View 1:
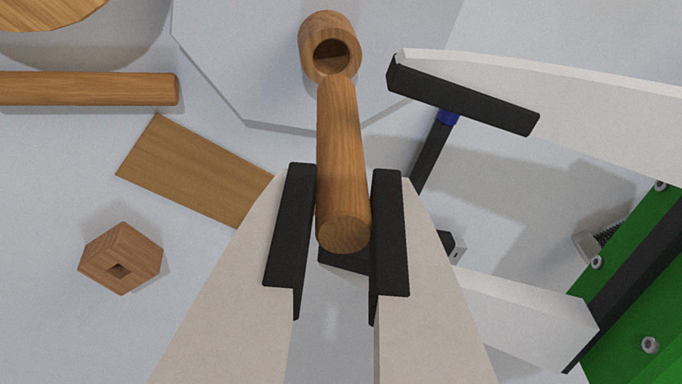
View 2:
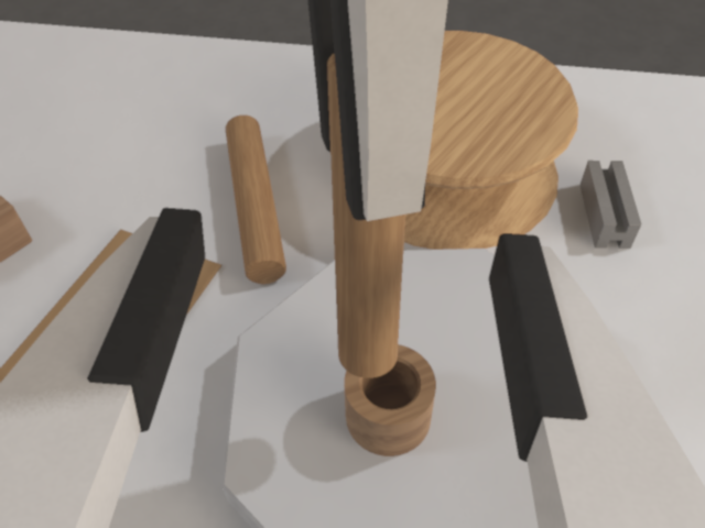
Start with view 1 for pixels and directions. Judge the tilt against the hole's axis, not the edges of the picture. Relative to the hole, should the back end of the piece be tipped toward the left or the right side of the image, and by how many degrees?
Toward the right side, 5.5 degrees
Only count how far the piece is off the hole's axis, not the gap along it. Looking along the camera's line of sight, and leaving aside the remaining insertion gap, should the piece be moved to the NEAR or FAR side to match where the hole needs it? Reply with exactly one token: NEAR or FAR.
NEAR
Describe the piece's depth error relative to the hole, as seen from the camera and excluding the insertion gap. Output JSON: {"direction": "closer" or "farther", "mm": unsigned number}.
{"direction": "farther", "mm": 4.9}
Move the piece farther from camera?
No
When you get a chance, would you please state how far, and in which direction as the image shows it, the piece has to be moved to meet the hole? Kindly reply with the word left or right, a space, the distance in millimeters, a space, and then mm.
right 1.6 mm
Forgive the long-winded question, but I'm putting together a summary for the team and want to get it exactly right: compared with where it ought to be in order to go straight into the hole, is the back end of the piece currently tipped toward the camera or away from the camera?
Toward
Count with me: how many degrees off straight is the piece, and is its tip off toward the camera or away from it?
3.8 degrees, away from the camera.
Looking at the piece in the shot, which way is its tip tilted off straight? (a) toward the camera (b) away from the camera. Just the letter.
b
